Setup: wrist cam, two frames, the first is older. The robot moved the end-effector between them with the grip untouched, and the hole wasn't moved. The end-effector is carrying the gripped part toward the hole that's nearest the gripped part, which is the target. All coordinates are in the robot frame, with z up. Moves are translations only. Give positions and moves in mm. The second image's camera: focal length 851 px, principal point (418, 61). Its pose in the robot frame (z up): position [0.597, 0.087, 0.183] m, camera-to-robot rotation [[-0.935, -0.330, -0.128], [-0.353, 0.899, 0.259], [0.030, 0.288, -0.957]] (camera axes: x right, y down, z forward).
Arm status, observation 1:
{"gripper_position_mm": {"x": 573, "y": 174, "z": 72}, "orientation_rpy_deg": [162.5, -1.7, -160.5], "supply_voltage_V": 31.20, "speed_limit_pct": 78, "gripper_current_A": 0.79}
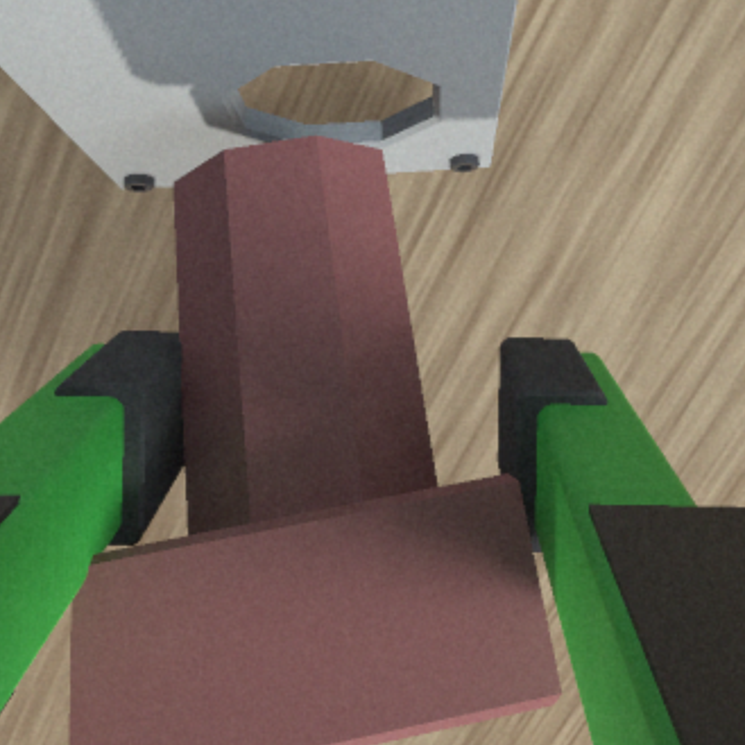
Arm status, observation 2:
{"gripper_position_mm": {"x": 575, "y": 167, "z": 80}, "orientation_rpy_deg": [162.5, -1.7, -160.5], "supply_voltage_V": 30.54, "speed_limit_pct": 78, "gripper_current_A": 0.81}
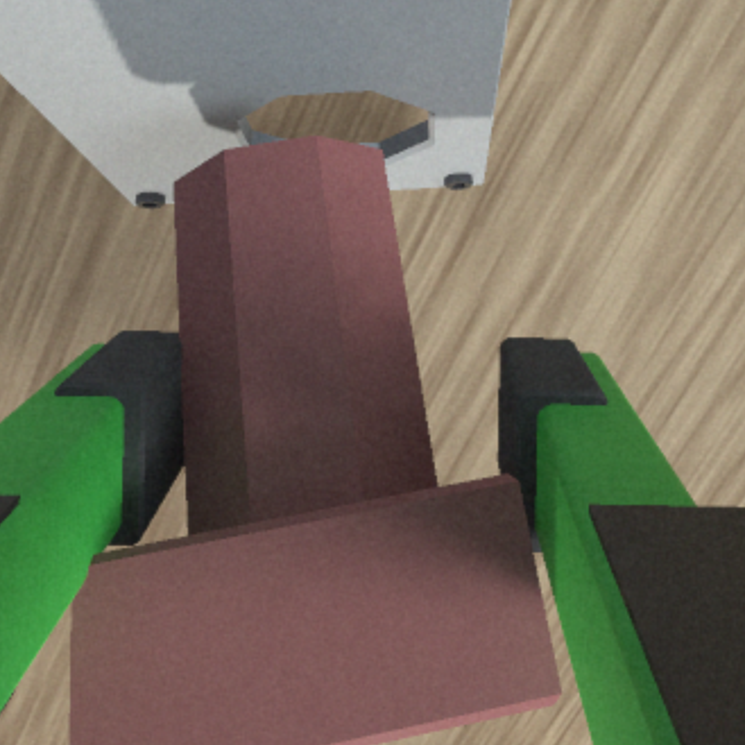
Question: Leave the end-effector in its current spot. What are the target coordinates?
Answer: {"x": 575, "y": 167, "z": 80}
